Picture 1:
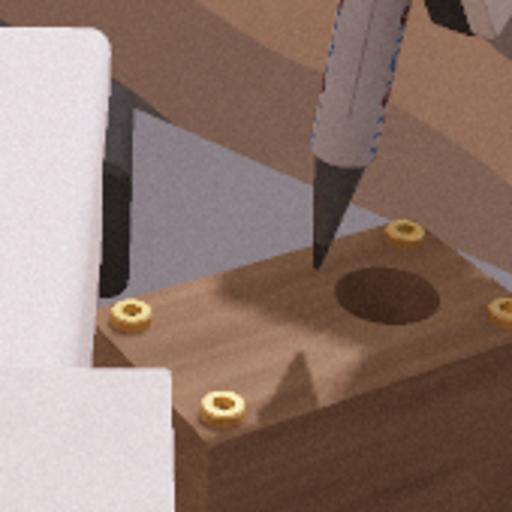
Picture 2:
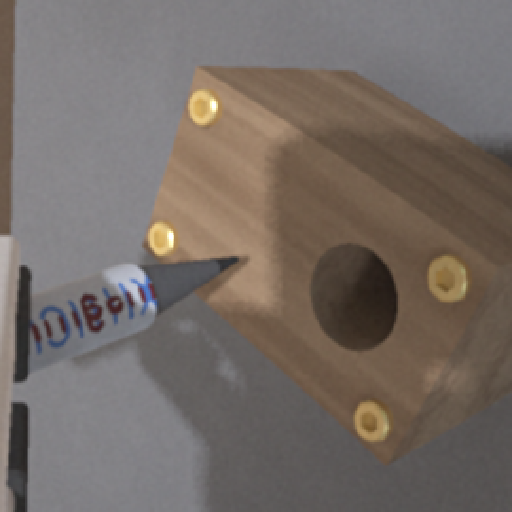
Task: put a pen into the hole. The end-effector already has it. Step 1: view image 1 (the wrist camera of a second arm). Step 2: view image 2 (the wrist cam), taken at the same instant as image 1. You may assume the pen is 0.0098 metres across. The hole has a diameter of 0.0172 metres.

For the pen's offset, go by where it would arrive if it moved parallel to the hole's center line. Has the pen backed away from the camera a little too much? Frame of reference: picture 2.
Yes
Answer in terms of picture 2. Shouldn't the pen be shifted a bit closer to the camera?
Yes
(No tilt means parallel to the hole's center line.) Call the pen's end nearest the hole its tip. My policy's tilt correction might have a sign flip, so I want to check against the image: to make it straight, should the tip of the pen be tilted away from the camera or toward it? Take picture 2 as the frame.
The tip should be tilted away from the camera.
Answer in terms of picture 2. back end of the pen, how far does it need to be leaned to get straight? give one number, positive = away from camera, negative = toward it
-2°
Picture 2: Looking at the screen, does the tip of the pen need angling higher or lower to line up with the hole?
Lower
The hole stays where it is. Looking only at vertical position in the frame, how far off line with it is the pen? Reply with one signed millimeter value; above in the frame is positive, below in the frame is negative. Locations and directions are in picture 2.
+10.2 mm
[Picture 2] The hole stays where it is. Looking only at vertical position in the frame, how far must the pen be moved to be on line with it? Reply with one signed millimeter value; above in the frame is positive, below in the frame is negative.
-10.2 mm
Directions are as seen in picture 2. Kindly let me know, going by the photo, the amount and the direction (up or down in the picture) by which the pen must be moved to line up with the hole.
Down, 10.2 mm
